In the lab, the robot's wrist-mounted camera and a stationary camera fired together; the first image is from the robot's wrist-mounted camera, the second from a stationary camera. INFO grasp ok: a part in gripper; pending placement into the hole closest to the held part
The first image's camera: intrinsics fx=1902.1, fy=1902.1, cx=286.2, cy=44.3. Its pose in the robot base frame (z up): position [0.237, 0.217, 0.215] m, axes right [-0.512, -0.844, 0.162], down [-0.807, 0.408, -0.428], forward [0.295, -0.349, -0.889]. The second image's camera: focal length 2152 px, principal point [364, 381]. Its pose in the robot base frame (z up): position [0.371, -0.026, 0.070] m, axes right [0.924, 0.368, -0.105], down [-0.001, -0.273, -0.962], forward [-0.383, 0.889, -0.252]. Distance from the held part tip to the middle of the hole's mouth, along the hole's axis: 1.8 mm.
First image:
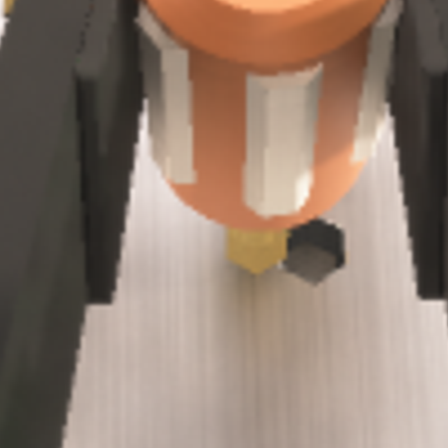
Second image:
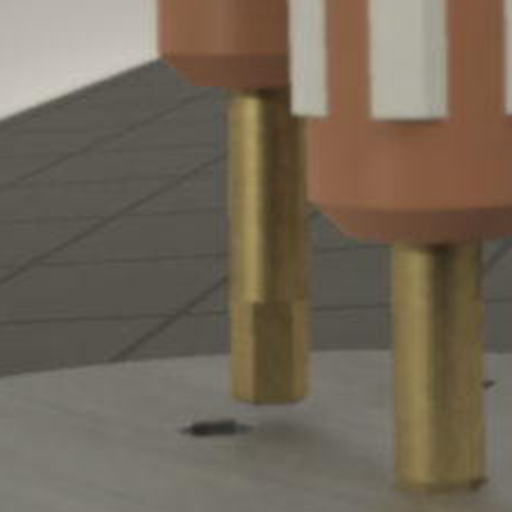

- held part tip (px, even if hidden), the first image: [256, 243]
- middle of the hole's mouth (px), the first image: [312, 248]
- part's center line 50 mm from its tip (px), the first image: [262, 52]
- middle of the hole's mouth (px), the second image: [216, 427]
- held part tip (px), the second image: [270, 400]
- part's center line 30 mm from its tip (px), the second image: [267, 85]
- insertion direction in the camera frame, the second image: [0.02, 0.98, 0.19]
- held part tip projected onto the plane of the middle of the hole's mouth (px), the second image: [271, 418]
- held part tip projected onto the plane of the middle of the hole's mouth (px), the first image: [255, 248]

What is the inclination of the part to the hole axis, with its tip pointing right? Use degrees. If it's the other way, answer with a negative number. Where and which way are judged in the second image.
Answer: -1.3

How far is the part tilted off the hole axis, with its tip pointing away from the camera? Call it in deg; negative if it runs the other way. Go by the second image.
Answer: -1.0

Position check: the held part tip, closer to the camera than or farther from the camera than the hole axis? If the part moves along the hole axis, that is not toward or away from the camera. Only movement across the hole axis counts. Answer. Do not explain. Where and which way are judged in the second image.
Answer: farther

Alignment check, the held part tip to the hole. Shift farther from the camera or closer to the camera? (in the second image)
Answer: closer

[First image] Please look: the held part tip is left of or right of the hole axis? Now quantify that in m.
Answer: left, 0.0063 m
